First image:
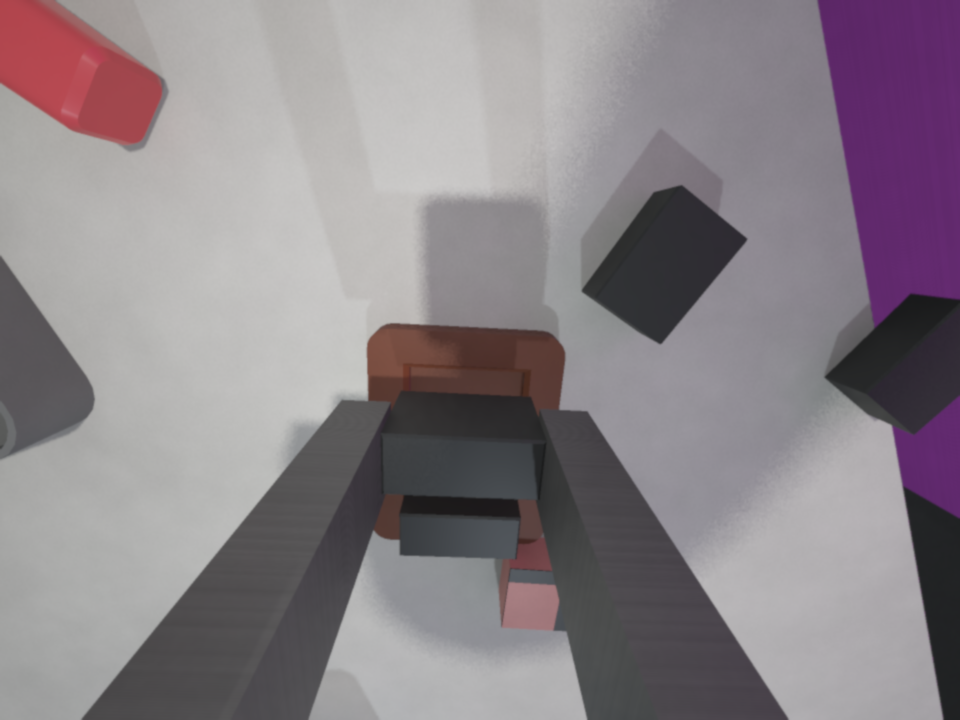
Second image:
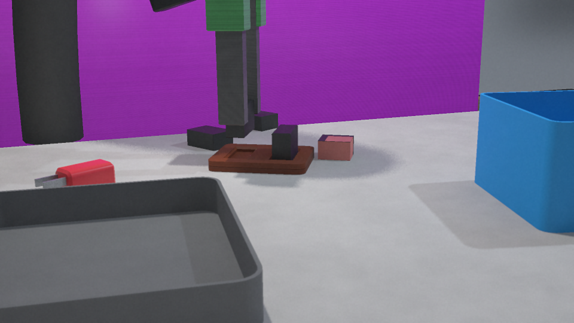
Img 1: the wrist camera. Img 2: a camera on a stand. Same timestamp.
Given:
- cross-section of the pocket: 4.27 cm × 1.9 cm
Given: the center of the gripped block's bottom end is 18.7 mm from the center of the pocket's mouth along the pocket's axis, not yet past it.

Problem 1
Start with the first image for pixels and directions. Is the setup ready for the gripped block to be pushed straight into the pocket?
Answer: Yes. It's lined up and straight, so guide it straight in.

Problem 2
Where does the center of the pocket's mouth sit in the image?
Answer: [466, 395]

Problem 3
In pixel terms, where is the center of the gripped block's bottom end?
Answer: [465, 417]

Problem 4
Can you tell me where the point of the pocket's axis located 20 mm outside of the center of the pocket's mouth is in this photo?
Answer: [465, 419]

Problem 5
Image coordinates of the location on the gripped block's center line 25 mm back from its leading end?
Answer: [462, 459]

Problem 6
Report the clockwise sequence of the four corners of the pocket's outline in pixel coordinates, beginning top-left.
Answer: [408, 368], [525, 374], [520, 421], [408, 416]

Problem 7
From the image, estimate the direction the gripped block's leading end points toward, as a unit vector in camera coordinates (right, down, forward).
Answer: [-0.01, -0.29, 0.96]

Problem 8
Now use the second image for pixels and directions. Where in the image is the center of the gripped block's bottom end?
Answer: [240, 133]

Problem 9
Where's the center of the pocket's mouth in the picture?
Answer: [241, 152]

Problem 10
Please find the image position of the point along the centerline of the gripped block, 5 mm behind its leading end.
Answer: [240, 128]

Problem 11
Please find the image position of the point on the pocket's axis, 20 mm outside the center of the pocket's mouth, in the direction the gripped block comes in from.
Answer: [240, 131]

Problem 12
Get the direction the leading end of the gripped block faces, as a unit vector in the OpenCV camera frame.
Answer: [0.01, 0.97, 0.26]

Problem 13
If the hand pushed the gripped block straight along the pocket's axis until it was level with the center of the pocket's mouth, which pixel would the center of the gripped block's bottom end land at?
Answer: [241, 152]

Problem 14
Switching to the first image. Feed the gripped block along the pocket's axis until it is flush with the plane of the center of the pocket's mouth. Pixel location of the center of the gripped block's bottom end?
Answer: [465, 395]
